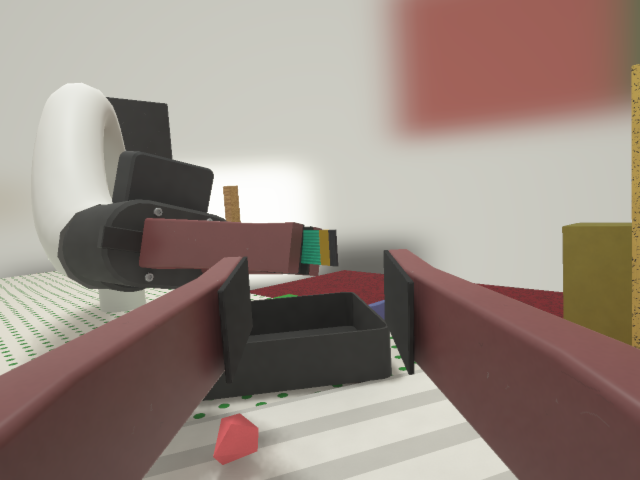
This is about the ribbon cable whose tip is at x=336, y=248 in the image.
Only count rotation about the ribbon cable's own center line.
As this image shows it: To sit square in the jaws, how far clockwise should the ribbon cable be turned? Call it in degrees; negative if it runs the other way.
13

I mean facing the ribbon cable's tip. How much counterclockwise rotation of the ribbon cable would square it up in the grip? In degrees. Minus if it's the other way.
-13

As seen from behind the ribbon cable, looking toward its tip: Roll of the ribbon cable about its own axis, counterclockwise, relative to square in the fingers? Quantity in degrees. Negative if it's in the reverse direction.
-13

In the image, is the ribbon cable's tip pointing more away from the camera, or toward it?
toward
